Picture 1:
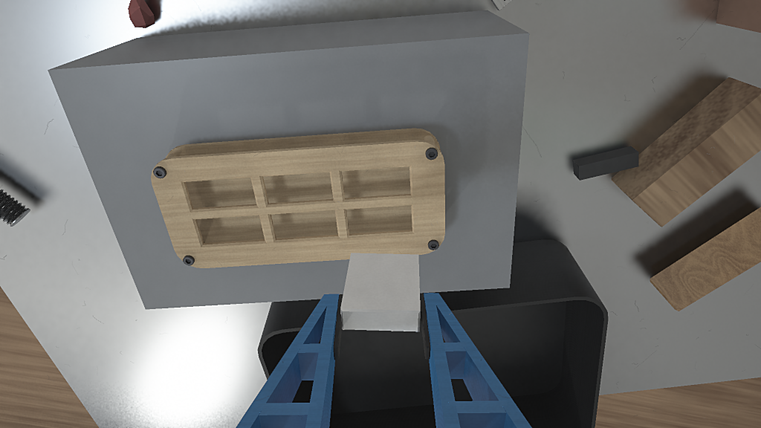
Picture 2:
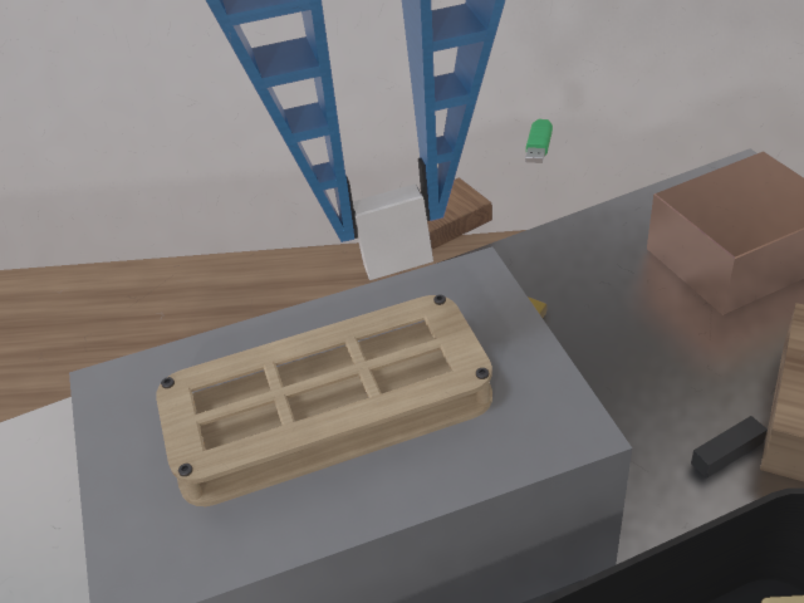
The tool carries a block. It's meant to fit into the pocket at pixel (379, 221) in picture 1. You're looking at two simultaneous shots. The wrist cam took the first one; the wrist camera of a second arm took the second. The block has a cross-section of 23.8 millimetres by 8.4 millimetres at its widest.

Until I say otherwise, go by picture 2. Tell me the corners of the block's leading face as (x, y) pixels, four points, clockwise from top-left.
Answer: [366, 267], [425, 249], [431, 262], [371, 279]
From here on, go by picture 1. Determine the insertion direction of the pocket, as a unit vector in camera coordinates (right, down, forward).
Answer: [0.00, -0.49, 0.87]
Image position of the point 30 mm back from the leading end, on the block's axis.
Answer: [380, 320]
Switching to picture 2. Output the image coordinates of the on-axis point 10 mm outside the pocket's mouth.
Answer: [409, 350]
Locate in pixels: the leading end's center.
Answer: [398, 264]
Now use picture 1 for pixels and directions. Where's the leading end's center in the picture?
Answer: [384, 262]
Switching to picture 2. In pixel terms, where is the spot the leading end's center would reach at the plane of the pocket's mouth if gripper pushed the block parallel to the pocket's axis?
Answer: [409, 351]
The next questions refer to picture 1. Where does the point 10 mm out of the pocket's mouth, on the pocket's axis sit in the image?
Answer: [379, 233]
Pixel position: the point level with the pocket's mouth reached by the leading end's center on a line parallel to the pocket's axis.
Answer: [383, 203]
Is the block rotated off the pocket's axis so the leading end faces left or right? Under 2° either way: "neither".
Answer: right
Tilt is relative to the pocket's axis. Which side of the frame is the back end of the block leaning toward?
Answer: Left
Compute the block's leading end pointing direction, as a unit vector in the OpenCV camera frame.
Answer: [0.05, -0.50, 0.87]
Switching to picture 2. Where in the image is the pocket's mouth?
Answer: [411, 368]
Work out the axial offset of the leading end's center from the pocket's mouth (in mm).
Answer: 45.0 mm
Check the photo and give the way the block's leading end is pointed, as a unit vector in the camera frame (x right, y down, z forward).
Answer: [0.14, 0.71, 0.69]
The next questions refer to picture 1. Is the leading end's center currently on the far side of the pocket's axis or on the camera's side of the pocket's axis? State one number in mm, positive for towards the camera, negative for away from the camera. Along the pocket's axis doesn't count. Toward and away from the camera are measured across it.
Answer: 9.3
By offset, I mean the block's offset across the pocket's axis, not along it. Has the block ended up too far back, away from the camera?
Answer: No
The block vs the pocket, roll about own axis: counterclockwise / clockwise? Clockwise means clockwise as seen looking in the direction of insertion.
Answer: clockwise
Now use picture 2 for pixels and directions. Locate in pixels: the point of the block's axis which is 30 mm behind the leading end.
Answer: [386, 199]
